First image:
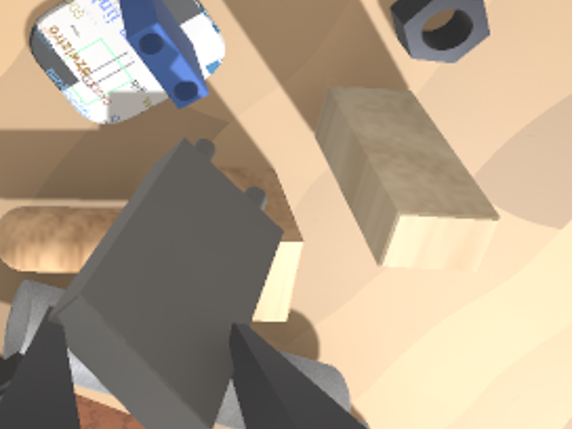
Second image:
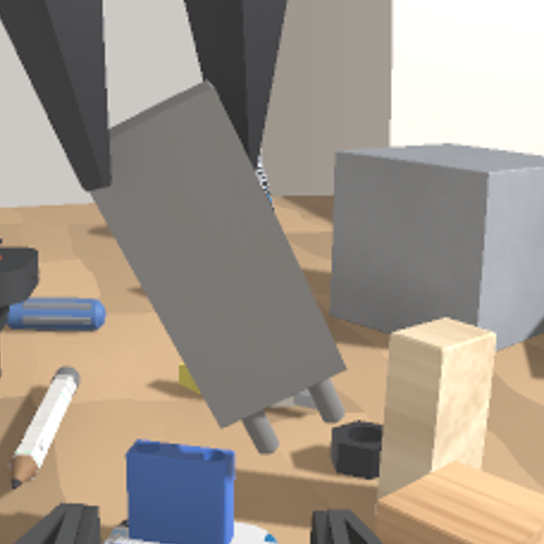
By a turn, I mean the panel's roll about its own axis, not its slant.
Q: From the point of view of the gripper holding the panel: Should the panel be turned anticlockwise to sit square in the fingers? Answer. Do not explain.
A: yes
